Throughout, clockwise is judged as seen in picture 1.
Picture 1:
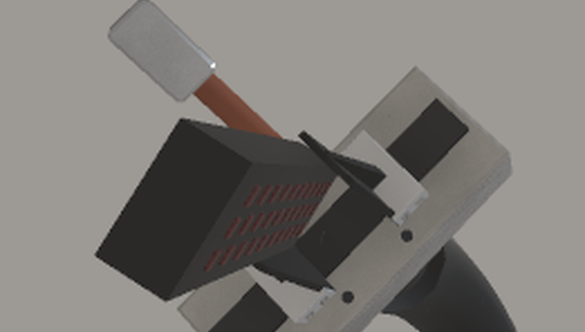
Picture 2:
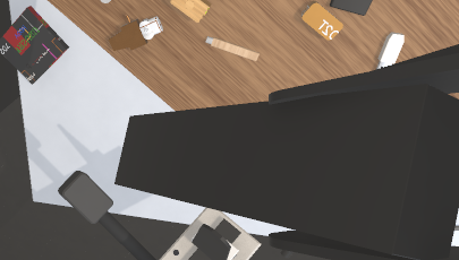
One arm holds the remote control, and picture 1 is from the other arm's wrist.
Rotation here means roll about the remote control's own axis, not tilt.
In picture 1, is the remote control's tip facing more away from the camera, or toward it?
toward
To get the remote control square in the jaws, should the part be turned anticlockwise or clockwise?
clockwise
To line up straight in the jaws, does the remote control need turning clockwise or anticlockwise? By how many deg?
clockwise, 12 deg
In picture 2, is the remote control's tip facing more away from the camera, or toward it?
away
